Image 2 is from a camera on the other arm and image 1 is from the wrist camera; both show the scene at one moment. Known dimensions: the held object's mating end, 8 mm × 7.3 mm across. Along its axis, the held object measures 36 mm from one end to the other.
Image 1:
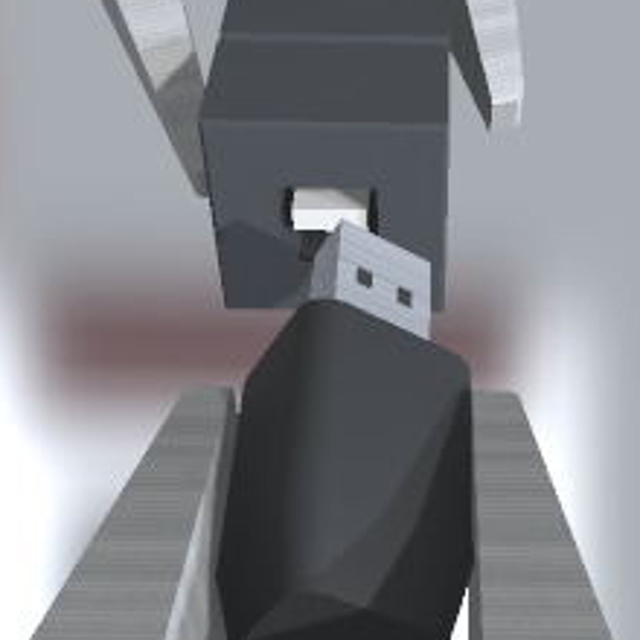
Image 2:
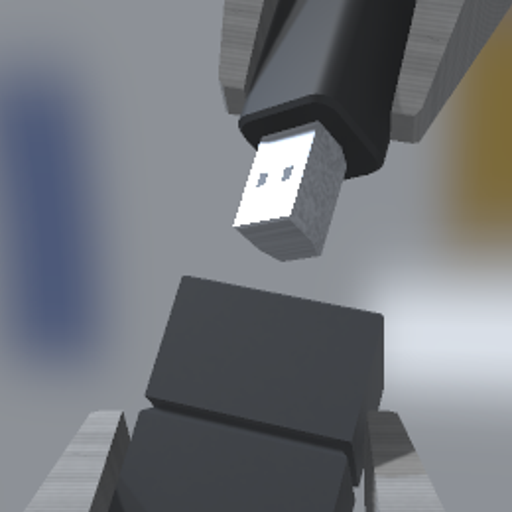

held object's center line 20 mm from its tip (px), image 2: x=327, y=89
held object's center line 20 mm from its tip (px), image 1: x=351, y=459
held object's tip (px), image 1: x=363, y=269
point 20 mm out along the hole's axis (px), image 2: x=338, y=170
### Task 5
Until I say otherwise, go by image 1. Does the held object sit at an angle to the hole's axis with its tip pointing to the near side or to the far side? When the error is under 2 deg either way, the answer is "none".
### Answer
near side
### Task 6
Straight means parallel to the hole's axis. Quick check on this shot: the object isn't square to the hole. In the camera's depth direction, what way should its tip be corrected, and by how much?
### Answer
Away from the camera, 2°
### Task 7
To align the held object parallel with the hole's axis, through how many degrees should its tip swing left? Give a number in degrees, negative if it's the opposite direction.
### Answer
0
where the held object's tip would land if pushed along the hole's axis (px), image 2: x=259, y=317
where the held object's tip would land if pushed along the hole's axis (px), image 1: x=368, y=203
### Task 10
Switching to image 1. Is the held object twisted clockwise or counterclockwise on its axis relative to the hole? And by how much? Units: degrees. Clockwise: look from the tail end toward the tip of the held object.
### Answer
clockwise, 32 deg
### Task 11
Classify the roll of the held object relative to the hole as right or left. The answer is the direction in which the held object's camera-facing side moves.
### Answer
right
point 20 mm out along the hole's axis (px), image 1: x=312, y=385
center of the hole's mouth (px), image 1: x=329, y=225
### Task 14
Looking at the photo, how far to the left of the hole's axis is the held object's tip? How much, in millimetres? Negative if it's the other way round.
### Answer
-3.1
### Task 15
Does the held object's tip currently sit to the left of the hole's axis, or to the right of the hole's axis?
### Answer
right
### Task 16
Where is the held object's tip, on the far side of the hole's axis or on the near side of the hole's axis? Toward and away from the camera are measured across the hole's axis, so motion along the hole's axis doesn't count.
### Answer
near side
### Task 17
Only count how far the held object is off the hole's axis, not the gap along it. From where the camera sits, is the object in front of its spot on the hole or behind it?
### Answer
in front
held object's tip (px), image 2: x=281, y=242
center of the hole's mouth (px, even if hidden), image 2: x=293, y=332
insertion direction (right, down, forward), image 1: [0.01, -0.75, 0.66]
